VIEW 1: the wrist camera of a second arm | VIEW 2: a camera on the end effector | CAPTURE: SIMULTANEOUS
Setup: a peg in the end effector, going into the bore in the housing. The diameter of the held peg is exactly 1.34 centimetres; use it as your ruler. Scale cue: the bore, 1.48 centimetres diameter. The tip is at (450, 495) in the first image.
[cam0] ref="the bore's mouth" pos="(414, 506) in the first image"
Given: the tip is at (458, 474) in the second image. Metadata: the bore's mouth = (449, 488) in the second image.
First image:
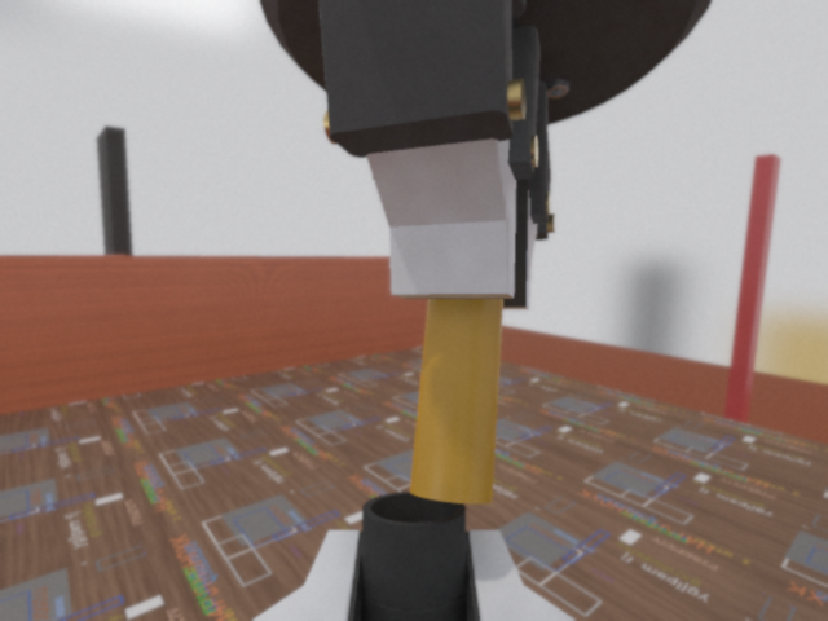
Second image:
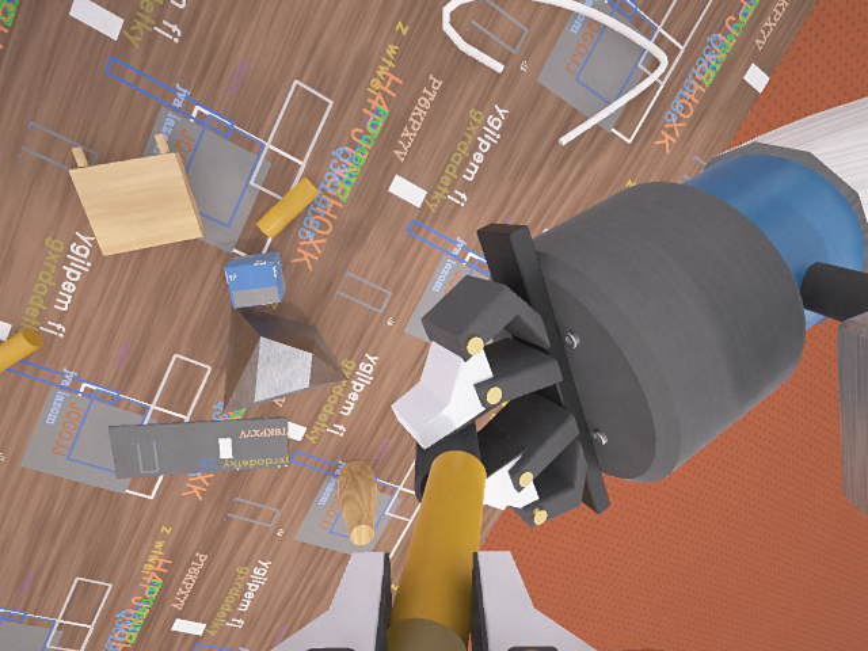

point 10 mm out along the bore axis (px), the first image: (414, 446)
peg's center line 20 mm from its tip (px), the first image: (459, 372)
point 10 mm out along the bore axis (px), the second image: (451, 519)
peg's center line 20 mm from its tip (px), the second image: (445, 538)
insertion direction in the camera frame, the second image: [-0.01, -0.40, 0.91]
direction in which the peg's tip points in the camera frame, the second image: [0.17, -0.36, 0.92]
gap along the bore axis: 3.0 mm
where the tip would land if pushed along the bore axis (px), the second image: (457, 465)
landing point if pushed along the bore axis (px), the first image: (450, 515)

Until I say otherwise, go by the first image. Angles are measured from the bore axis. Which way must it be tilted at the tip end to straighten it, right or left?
right

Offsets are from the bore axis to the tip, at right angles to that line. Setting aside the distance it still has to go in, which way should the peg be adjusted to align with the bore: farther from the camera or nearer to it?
Farther

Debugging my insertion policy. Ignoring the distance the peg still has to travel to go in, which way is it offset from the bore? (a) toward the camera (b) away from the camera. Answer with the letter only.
a

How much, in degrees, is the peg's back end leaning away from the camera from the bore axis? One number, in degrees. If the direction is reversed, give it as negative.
9.0

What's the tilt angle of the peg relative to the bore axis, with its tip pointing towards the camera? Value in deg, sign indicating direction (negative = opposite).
9.0
